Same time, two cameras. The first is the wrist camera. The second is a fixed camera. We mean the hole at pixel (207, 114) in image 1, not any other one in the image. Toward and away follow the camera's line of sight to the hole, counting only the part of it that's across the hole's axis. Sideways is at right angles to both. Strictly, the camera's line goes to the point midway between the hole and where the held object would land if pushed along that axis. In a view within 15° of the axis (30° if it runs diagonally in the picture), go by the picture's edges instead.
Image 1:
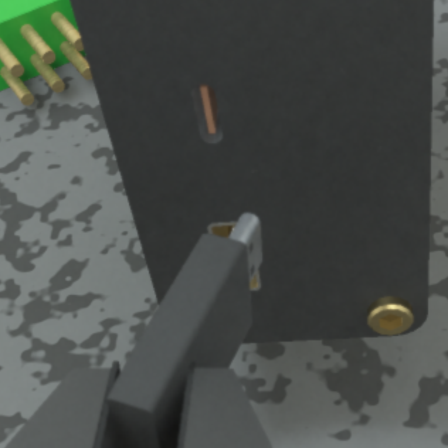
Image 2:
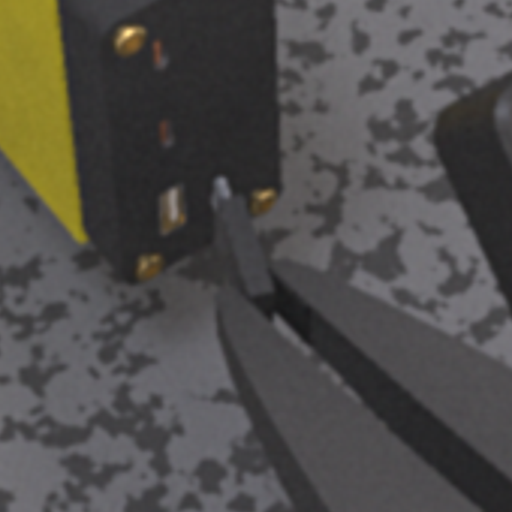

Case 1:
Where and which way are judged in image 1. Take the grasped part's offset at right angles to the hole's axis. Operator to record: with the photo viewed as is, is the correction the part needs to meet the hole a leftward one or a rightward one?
Leftward

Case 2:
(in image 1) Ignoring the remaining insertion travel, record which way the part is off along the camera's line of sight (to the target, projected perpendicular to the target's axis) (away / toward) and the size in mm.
Away, 9 mm

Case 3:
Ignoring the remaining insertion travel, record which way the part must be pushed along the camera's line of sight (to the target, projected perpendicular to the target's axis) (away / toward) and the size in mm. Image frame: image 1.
Toward, 9 mm

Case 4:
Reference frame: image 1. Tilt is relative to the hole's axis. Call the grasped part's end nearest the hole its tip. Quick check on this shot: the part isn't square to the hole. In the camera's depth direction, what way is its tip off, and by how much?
Toward the camera, 3°

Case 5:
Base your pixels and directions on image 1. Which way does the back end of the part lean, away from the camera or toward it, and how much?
Away from the camera, 3 degrees.

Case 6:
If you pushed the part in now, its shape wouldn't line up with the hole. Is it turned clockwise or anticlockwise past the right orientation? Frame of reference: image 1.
It's turned clockwise past it.

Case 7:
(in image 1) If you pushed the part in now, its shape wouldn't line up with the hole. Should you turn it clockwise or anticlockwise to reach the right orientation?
Turn it anticlockwise.

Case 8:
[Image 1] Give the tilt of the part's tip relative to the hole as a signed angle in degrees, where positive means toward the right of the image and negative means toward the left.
+19°

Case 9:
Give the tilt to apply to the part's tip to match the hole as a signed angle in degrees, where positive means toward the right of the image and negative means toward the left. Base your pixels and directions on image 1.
-19°

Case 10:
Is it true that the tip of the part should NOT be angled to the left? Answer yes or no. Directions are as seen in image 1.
no
